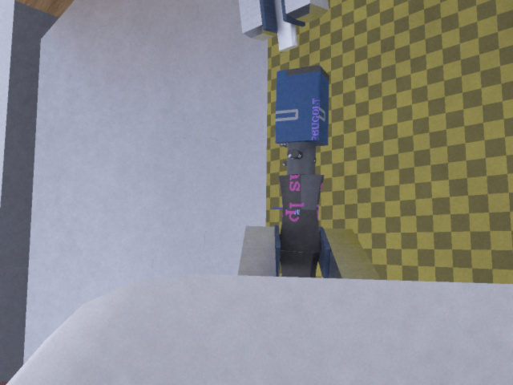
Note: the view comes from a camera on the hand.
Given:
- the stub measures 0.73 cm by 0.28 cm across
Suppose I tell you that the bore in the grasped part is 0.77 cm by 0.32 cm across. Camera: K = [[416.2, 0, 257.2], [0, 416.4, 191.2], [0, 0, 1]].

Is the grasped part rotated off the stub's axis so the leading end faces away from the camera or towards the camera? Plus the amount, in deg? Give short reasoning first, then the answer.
If it were straight, the grasped part would be seen about 78° from end-on
It's seen about 70° from end-on
Its tail end leans 78 - 70 = 8° towards the camera, so its leading end points away from the camera
So: away, 8°

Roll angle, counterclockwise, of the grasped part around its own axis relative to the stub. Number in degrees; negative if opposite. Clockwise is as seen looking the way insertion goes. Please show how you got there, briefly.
Across its leading end, its midline runs from [282, 76] to [325, 70]
Matched to the stub, that would run from [285, 77] to [322, 68]
So it's rolled about 17° clockwise
So: -17

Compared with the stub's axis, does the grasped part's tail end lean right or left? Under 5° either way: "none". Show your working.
Leading end at [303, 73]
50 mm back along its center line: [299, 226]
If it were straight, that would be at [320, 224]
The difference has a component of 20.2 px left
At about 3.08 px/mm, that's 20.2 / 3.08 = 6.6 mm
Its tail end leans asin(6.6 / 50) = 8° that way, so its leading end points right
So: left

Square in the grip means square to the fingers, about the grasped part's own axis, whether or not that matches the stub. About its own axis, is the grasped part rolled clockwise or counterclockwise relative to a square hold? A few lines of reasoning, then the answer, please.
Across its leading end, its midline runs from [282, 76] to [325, 70]
Square in the fingers, that would run from [280, 72] to [326, 73]
So it's rolled about 25° counterclockwise
So: counterclockwise

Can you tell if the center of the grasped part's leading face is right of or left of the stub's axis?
right

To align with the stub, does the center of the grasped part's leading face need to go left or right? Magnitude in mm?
left, 3.9 mm

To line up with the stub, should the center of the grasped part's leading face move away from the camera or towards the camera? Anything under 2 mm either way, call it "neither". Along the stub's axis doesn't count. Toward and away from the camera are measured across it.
away

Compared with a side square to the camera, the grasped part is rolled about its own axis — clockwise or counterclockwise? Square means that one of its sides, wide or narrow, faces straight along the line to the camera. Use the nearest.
counterclockwise

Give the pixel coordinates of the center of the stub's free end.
[288, 48]

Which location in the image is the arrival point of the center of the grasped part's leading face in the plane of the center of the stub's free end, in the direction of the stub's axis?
[299, 42]

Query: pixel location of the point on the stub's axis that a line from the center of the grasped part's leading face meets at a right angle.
[291, 78]
